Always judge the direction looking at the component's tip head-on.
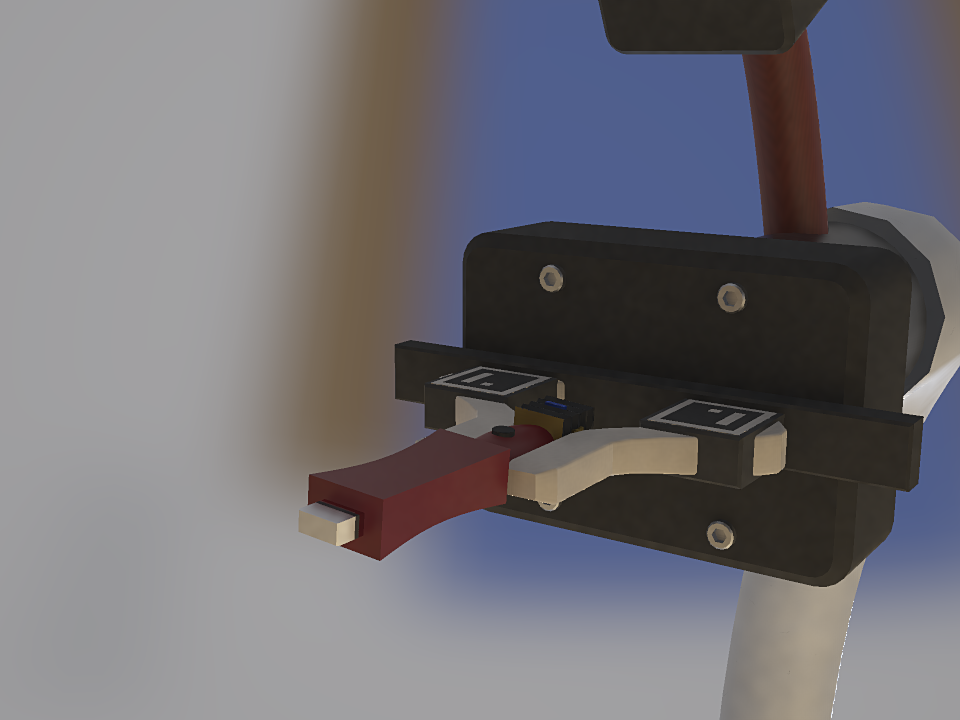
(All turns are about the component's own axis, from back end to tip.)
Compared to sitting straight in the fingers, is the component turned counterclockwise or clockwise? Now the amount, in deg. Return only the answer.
4° clockwise
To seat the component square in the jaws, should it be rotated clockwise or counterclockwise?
counterclockwise
